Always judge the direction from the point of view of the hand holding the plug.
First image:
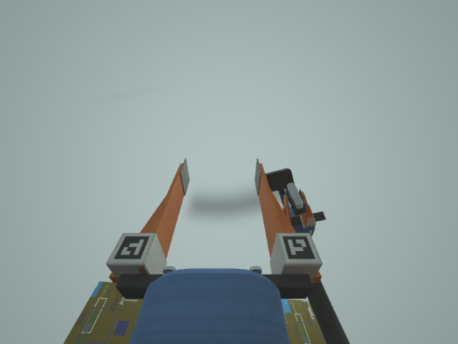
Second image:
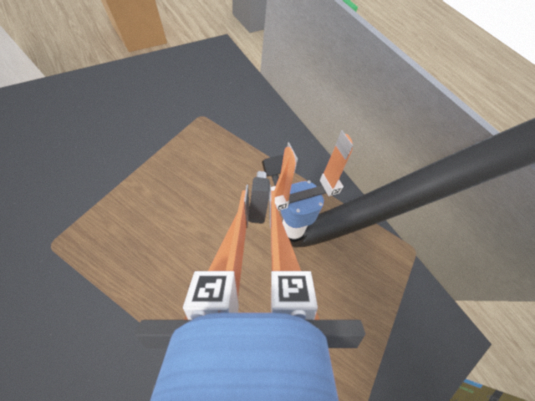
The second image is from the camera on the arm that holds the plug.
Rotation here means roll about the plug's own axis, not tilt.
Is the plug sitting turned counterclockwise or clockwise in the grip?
Clockwise
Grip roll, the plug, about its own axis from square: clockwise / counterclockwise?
Clockwise
